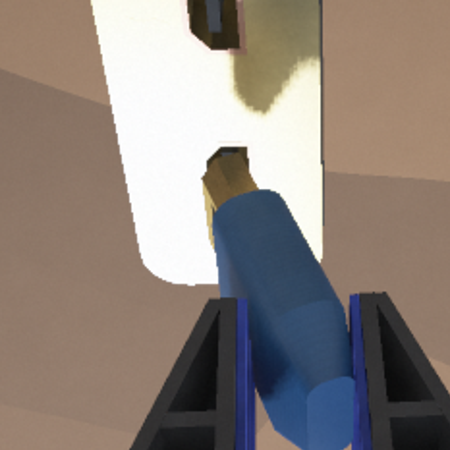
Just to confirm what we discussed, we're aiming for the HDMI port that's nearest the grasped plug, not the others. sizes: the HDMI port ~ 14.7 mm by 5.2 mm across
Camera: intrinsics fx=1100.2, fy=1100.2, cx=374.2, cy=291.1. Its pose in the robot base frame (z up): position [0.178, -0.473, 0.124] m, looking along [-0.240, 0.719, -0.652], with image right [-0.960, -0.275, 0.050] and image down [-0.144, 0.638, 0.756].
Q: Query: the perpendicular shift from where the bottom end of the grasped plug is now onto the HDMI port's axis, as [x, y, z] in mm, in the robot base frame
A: [-1.7, 7.5, 0.0]
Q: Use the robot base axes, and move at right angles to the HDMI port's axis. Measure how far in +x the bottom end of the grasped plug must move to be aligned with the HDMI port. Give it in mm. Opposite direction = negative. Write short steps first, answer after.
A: Move right ≈ 0.7 mm, along [-0.99, -0.14, 0.00]
Move away from the camera ≈ 7.7 mm, along [-0.14, 0.99, 0.00]
x: 0.7 × -0.99 + 7.7 × -0.14 = -1.8 mm
Final answer: -1.8
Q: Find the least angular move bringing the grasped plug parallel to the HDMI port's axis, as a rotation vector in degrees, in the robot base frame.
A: [-5, 20, 0]
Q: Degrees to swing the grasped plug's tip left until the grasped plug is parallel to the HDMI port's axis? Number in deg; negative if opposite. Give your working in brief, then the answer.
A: Tip at (223, 202)
30 mm back along its center line: (325, 407)
If it were straight, that would be at (210, 428)
The difference has a component of 113.5 px right
At about 10.61 px/mm, that's 113.5 / 10.61 = 10.7 mm
Its tail end leans asin(10.7 / 30) = 21° that way, so its tip points left
Final answer: -21
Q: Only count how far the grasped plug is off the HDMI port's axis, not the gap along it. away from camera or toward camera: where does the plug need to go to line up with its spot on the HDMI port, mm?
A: away from camera, 7.7 mm
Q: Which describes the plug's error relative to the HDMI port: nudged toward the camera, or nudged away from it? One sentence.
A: It's nudged toward the camera.
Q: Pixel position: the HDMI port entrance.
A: (230, 191)
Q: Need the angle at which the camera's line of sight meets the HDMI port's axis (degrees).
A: 44
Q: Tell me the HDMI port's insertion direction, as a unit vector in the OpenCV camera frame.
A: [-0.05, -0.76, 0.65]
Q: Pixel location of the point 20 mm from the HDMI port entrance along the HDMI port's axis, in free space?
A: (223, 316)
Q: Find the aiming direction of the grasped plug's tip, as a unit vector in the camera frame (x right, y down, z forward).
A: [-0.40, -0.70, 0.59]
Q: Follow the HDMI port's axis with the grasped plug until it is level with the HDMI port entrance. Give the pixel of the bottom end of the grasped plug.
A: (227, 143)
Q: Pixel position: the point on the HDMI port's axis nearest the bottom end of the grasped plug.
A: (227, 250)
